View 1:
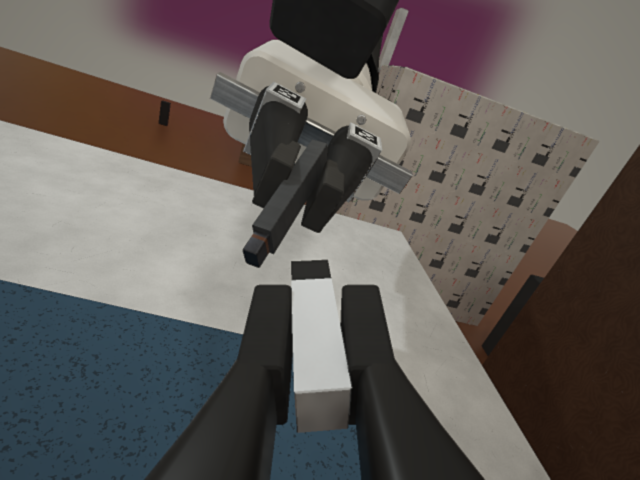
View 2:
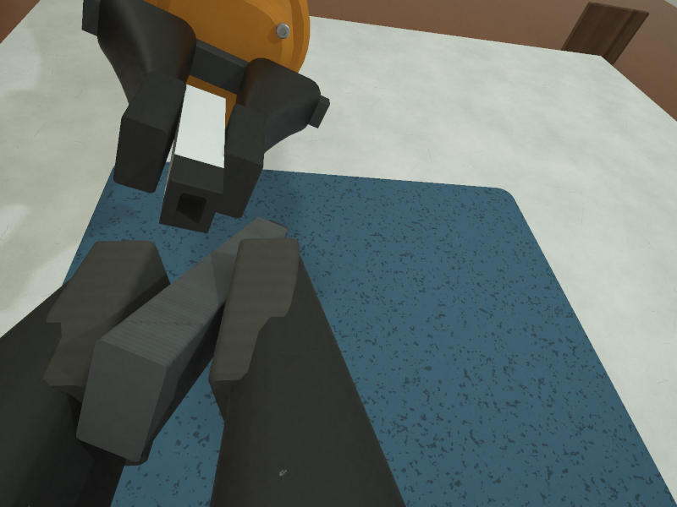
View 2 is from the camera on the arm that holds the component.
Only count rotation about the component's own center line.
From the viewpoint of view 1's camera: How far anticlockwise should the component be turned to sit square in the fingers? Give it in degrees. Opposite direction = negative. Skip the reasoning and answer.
-23
